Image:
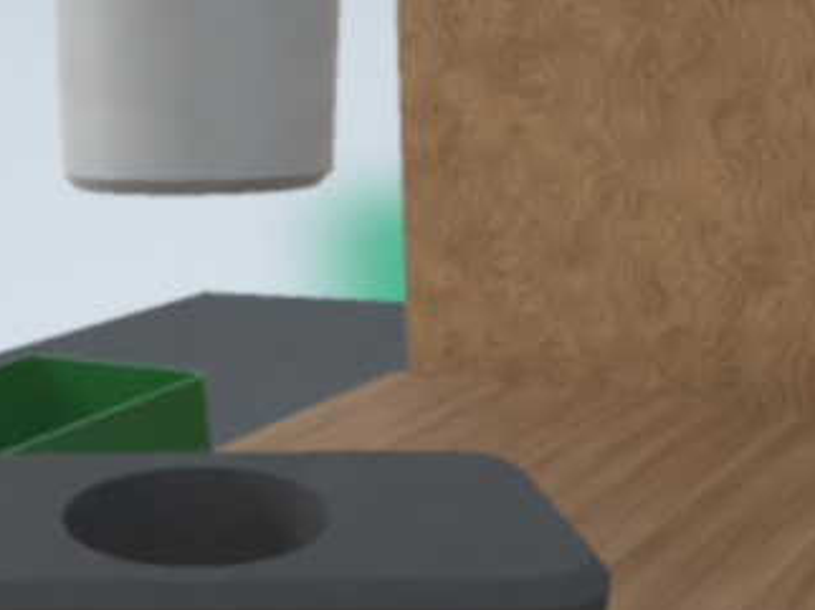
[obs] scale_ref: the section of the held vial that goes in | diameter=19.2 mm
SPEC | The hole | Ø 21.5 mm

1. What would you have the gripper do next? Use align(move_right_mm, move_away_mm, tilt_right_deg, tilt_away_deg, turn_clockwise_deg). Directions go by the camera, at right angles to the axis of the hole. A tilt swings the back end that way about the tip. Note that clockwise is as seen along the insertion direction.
align(-0.2, -0.4, 0, 0, 0)

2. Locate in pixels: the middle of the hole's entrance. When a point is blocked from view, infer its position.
(196, 511)

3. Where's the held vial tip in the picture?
(196, 184)

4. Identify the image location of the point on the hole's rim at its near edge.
(196, 567)

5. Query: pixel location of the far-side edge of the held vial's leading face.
(196, 175)

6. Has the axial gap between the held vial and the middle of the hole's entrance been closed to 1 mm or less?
No

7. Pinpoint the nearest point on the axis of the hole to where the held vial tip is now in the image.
(193, 185)

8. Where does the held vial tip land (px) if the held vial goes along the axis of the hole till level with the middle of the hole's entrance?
(199, 509)

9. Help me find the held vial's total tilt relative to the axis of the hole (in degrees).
0°
